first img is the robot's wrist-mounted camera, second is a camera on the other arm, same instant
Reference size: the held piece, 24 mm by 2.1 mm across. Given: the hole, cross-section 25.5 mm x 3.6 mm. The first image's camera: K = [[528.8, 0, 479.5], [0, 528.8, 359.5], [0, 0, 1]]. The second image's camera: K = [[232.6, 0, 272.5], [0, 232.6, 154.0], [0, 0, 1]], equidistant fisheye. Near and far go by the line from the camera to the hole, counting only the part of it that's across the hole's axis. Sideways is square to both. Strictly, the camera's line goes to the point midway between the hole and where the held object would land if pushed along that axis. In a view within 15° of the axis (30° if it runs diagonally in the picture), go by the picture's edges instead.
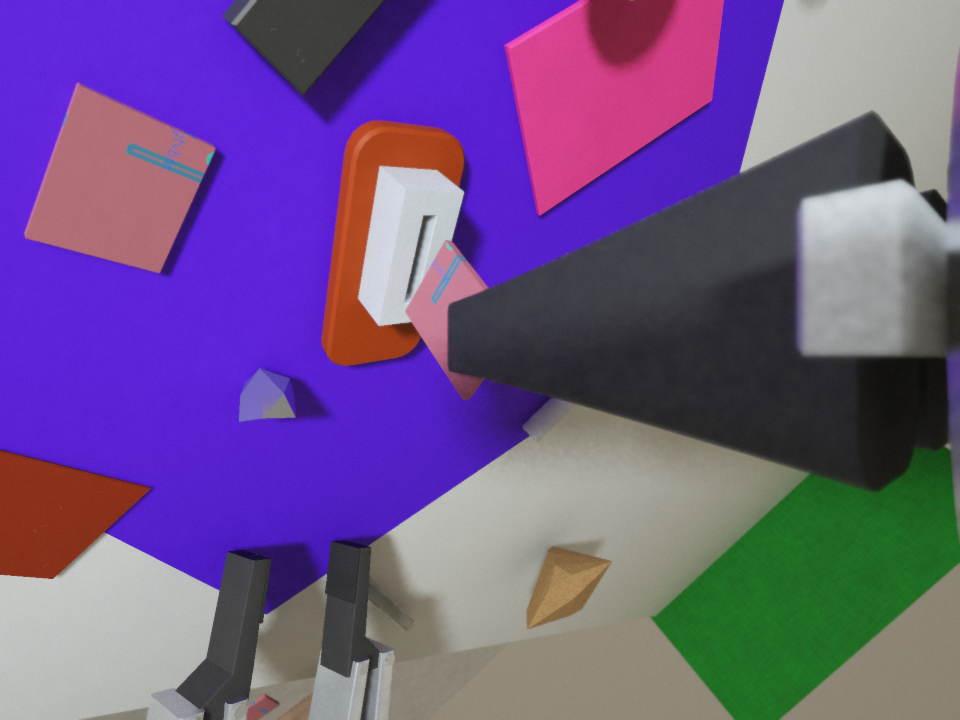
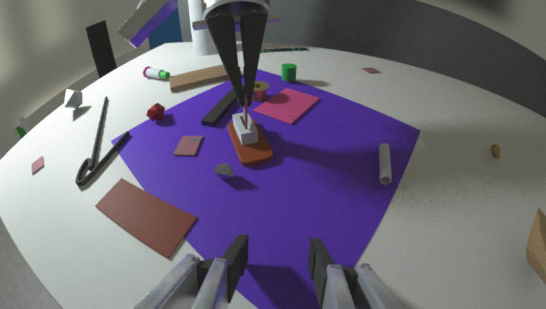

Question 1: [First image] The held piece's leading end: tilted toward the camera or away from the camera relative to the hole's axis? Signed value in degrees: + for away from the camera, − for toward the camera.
-8

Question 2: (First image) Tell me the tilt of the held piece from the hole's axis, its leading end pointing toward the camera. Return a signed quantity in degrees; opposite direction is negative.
+8

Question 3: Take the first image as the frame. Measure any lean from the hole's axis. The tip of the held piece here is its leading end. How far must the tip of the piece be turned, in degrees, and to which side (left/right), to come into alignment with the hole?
6 degrees, left

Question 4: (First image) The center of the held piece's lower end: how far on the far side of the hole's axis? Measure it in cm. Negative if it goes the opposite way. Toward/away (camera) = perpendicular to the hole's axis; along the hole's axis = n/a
+0.2

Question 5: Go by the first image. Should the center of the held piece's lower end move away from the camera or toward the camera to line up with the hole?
Toward

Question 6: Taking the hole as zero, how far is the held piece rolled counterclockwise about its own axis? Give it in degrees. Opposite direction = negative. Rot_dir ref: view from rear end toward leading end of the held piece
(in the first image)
-10

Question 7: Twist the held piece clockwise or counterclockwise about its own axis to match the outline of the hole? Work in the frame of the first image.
Counterclockwise

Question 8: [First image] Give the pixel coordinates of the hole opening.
[419, 261]

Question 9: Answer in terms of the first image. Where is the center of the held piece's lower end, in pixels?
[426, 277]

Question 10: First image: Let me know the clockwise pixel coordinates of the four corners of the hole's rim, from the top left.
[424, 216], [436, 216], [415, 302], [404, 303]

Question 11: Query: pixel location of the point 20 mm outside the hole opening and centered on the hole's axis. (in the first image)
[459, 303]

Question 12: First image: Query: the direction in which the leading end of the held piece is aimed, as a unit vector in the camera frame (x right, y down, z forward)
[-0.51, -0.72, 0.46]

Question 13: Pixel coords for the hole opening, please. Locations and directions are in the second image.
[244, 122]

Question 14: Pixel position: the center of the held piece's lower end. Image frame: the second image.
[245, 120]

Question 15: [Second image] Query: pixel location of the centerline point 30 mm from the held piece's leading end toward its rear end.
[245, 96]

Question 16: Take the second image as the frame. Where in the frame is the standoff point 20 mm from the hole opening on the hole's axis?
[242, 105]

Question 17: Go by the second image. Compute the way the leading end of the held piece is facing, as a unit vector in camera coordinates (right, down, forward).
[-0.08, 0.64, 0.76]

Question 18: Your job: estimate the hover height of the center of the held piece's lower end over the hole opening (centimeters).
0.4 cm

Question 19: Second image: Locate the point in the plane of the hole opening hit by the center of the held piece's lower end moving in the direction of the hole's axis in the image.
[245, 123]

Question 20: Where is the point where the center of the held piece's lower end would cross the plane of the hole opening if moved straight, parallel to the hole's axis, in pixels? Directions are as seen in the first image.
[420, 270]

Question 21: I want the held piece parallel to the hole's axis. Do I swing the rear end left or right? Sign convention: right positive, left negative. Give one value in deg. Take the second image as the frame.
-4

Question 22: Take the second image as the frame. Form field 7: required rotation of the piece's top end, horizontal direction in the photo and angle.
Left, 4°

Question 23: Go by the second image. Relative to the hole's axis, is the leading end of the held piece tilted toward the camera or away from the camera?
Away

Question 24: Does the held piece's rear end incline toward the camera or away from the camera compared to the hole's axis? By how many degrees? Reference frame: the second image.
Toward, 9 deg
